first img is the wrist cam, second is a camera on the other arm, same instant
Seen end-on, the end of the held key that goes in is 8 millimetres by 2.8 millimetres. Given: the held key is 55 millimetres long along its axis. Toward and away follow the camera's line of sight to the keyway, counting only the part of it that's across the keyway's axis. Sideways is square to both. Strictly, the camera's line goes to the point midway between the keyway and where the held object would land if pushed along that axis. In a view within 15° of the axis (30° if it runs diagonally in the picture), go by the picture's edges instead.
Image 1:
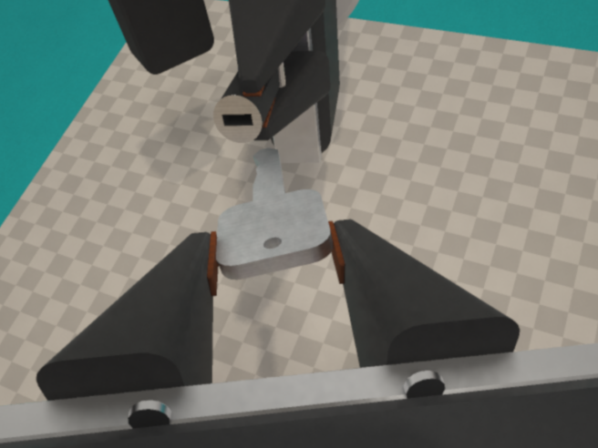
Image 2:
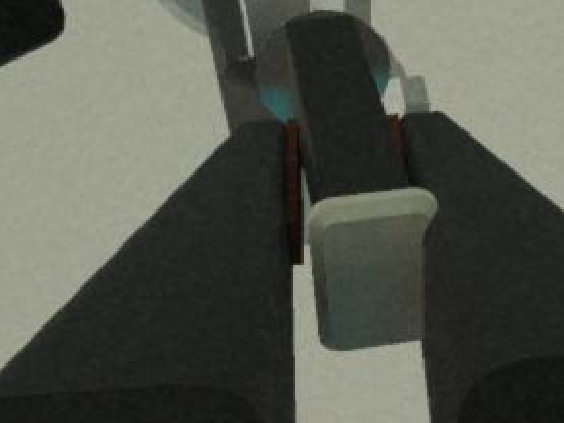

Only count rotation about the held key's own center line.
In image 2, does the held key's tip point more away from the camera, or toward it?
Toward
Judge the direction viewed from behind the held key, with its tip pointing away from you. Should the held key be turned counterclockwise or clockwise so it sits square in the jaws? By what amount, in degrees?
9° clockwise
